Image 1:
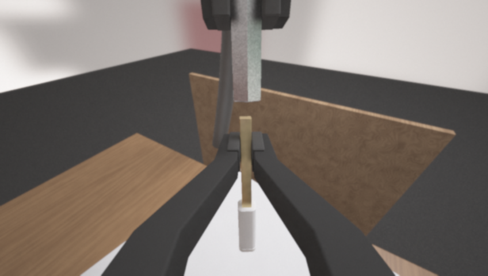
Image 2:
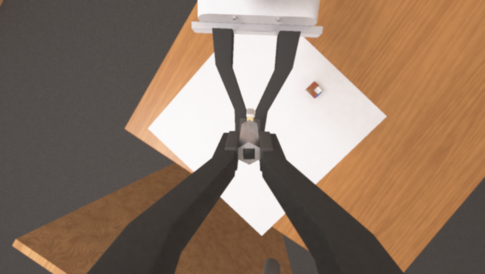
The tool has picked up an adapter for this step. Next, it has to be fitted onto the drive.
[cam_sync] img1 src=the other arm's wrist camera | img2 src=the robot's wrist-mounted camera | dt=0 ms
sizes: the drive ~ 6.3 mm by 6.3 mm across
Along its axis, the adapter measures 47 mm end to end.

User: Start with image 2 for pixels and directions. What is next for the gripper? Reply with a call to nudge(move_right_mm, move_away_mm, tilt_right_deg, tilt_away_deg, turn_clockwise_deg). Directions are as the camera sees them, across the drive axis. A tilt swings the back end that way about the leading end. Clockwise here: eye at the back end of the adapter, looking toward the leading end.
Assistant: nudge(0.2, 11.7, 0, 0, 2)
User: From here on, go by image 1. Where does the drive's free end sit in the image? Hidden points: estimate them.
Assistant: (245, 117)
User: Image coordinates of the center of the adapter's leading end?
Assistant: (246, 99)
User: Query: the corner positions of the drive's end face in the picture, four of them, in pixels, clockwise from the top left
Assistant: (239, 116), (250, 116), (251, 118), (239, 119)
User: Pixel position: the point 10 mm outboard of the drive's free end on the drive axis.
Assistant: (245, 99)
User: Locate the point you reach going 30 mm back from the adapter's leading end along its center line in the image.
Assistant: (245, 26)
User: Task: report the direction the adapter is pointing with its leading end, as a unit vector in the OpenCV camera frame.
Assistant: [0.02, 0.94, 0.35]
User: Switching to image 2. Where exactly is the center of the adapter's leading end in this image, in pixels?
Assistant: (249, 127)
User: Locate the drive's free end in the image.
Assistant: (249, 136)
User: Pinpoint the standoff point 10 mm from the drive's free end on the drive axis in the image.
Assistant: (249, 141)
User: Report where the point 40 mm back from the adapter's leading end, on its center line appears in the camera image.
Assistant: (249, 148)
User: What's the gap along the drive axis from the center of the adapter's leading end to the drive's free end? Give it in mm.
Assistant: 11.3 mm
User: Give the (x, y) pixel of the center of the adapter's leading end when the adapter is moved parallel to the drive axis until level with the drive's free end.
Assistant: (249, 123)
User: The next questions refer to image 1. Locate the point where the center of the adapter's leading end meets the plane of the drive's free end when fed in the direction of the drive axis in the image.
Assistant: (246, 123)
